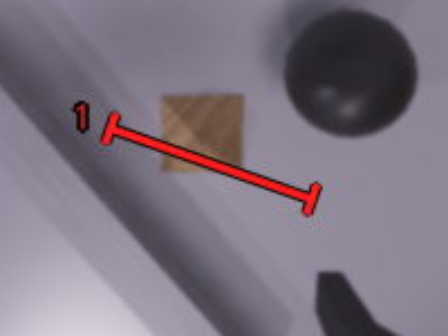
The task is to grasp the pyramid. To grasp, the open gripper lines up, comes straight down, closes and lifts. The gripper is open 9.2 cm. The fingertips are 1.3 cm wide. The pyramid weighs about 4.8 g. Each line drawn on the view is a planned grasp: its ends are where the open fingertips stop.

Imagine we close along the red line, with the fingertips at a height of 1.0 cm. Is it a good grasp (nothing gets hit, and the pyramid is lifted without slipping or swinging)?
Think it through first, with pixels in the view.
Open fingertips: (110, 128) and (311, 199)
Way in: clear.
The fingers overlap it by 0.6 cm from their tips.
They meet a corner or a slope.
That's too steep for friction to hold.
Answer: No
